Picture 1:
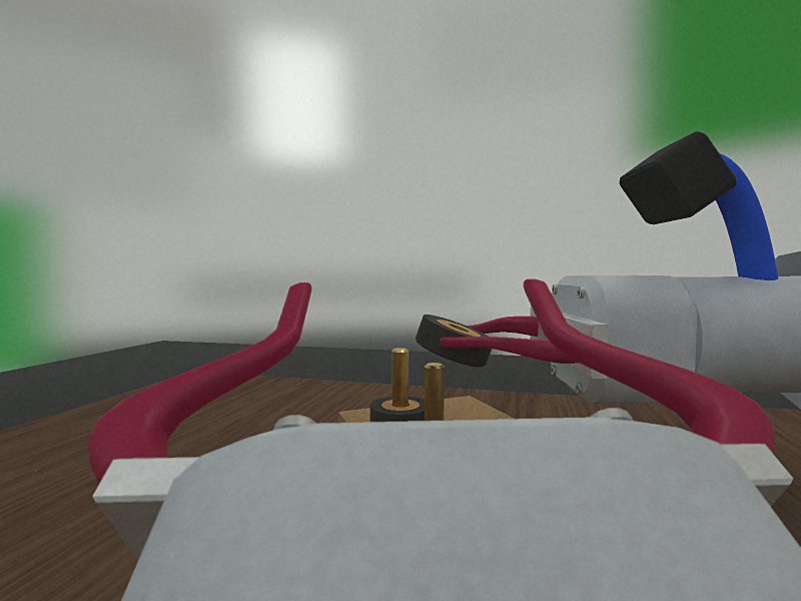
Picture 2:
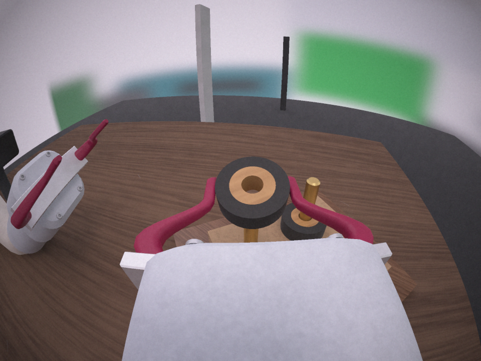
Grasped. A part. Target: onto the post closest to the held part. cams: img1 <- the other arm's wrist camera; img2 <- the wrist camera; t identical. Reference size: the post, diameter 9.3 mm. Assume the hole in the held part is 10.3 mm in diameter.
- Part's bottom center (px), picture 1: (449,352)
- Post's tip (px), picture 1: (434,364)
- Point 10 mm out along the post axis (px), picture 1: (434,343)
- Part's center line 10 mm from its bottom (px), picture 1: (457,332)
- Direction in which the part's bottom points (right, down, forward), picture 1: [-0.33, 0.94, 0.12]
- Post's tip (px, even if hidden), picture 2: (252,198)
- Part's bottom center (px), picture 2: (252,198)
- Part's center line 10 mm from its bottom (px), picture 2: (252,187)
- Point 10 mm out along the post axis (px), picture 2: (252,183)
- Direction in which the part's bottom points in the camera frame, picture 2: [0.05, 0.57, 0.82]
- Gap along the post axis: 6 mm
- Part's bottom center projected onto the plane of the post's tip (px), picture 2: (252,206)
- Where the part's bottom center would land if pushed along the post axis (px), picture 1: (449,364)
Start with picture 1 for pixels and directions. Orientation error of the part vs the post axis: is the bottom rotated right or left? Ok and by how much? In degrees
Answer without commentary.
20° left
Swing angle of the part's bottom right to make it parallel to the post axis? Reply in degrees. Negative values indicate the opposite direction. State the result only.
20
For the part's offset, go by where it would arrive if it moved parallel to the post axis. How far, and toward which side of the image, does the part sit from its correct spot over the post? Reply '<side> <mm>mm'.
right 7mm
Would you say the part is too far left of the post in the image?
No
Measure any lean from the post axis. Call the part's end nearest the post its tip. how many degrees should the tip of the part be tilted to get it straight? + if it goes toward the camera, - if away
+2°
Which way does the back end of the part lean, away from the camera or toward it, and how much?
Toward the camera, 2 degrees.
